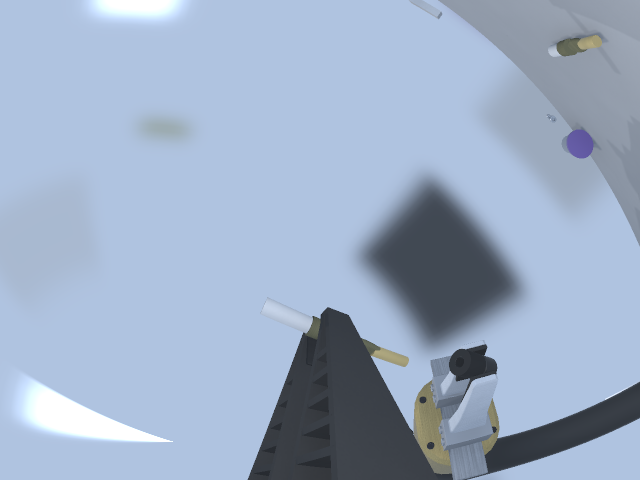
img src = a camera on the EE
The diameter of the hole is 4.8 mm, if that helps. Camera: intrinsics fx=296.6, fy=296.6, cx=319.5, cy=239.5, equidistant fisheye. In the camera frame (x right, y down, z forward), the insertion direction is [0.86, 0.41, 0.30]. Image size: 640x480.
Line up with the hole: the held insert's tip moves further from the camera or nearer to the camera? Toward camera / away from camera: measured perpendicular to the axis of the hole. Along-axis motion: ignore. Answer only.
Nearer
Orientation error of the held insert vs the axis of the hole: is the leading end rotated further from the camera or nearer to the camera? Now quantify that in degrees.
Nearer, 11°
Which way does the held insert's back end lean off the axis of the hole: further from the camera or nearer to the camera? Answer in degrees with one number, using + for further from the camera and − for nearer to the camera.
11
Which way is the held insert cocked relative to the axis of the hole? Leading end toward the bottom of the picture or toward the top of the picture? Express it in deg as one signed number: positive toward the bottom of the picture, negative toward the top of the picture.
3
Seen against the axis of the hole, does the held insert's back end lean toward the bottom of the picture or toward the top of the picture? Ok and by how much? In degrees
Up, 3°
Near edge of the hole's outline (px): (463,363)
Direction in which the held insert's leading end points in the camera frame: [0.90, 0.42, 0.10]
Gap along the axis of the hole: 29.5 mm
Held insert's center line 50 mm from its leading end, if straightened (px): (282,321)
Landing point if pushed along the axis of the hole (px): (453,374)
